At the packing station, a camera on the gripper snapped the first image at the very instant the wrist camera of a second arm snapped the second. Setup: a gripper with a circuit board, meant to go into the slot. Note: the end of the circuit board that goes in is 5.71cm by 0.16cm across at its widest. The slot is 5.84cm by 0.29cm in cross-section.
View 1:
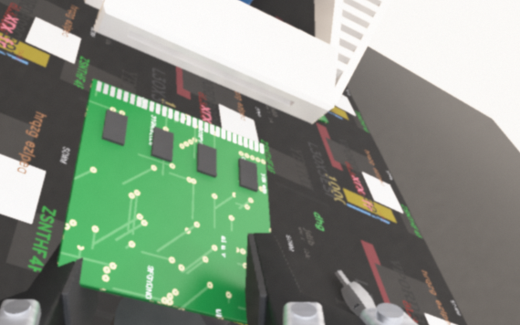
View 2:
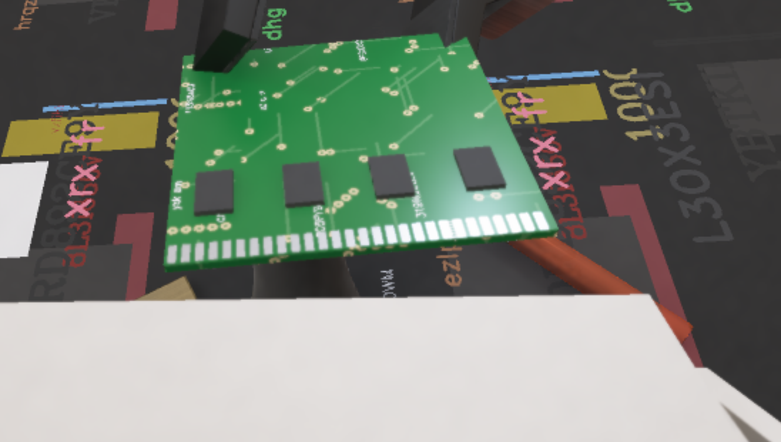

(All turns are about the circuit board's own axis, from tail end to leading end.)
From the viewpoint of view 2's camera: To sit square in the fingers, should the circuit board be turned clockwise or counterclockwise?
clockwise
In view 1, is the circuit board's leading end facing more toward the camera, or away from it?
away
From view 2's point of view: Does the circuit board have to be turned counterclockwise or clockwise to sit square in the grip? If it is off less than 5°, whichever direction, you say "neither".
clockwise
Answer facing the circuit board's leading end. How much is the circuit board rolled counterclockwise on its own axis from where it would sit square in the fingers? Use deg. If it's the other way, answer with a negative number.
+29
